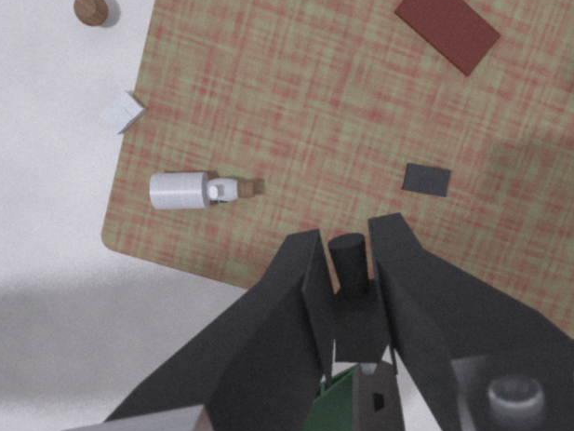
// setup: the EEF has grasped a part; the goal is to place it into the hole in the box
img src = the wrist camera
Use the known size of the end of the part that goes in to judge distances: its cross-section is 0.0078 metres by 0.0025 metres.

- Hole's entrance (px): (378, 400)
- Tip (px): (371, 369)
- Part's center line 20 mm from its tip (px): (358, 304)
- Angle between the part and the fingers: 89°
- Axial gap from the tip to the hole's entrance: 9.0 mm
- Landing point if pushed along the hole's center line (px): (377, 396)
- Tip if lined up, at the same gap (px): (372, 373)
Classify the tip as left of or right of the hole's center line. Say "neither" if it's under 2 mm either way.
neither
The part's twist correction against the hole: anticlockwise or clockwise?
The twist correction is anticlockwise.
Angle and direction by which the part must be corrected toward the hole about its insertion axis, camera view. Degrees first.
18° counterclockwise
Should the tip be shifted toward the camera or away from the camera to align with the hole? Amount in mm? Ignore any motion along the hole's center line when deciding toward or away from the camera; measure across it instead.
1.9 mm toward
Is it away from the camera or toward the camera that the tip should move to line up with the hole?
Toward
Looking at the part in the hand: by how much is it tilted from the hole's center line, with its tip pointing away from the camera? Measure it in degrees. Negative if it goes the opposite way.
0
